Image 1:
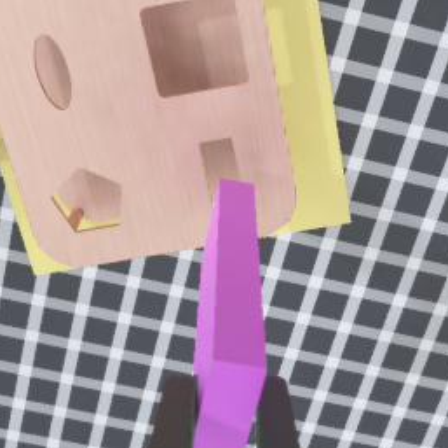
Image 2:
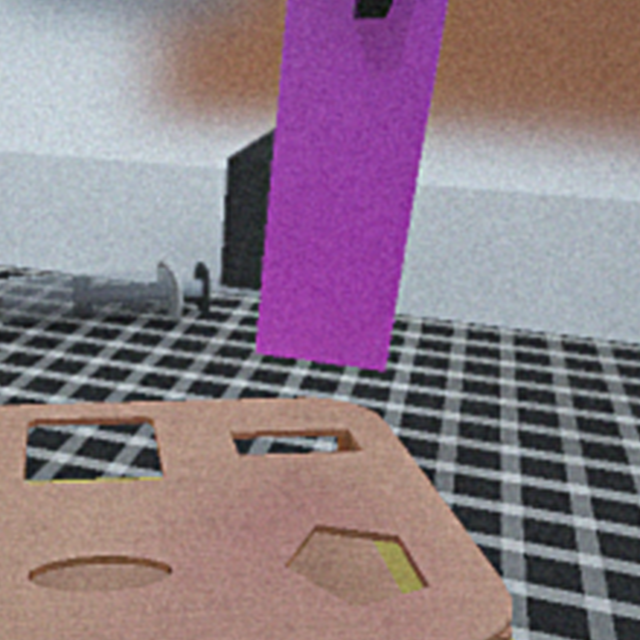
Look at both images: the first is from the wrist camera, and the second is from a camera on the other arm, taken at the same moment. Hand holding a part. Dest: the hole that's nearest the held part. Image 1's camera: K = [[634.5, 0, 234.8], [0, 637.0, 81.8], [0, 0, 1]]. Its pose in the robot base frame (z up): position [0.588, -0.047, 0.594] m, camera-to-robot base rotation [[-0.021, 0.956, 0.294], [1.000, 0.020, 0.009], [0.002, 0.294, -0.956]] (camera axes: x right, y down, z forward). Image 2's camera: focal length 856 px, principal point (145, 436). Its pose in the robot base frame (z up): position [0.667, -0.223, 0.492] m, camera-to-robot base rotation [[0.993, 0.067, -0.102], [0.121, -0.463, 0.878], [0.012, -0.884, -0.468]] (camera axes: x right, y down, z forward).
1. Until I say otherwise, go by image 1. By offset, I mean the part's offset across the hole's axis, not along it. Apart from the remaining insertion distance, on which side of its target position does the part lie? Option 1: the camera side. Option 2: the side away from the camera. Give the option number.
2
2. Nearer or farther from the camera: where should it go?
nearer
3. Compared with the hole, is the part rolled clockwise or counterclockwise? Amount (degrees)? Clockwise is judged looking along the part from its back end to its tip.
Clockwise, 23°
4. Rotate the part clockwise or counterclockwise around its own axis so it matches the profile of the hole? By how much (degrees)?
Counterclockwise, 23°
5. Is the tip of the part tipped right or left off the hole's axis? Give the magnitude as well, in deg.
0°
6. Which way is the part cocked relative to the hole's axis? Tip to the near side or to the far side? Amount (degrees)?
Near side, 1°
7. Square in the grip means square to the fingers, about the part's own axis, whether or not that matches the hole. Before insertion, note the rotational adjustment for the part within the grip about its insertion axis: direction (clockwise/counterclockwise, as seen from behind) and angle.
Counterclockwise, 12°
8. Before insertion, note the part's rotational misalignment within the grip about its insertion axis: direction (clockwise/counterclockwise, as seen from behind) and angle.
Clockwise, 12°
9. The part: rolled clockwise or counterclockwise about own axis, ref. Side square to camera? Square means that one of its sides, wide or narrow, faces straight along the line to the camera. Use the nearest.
Clockwise
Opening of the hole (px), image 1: (223, 178)
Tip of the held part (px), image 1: (227, 221)
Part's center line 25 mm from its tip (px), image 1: (226, 269)
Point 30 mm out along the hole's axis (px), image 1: (221, 224)
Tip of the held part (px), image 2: (322, 353)
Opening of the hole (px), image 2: (295, 441)
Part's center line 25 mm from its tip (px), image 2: (336, 239)
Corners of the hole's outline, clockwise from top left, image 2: (229, 432), (348, 428), (363, 451), (238, 455)
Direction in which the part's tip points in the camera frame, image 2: [-0.02, 0.88, 0.47]
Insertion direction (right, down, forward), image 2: [-0.01, 0.88, 0.47]
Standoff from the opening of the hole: 21.2 mm
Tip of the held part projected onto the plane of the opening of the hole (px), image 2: (312, 439)
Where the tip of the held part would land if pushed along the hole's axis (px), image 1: (228, 189)
